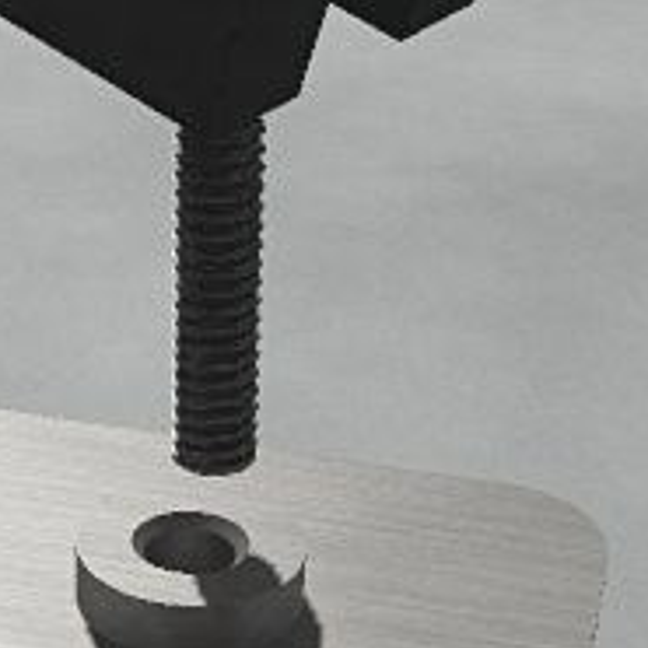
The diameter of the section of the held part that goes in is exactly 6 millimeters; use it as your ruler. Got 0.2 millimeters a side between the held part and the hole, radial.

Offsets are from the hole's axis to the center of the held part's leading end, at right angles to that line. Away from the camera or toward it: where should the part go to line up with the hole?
Toward it
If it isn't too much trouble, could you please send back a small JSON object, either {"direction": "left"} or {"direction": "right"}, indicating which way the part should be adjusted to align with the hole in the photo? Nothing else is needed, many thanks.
{"direction": "left"}
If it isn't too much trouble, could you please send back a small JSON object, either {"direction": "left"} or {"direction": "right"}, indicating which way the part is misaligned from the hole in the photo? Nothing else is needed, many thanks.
{"direction": "right"}
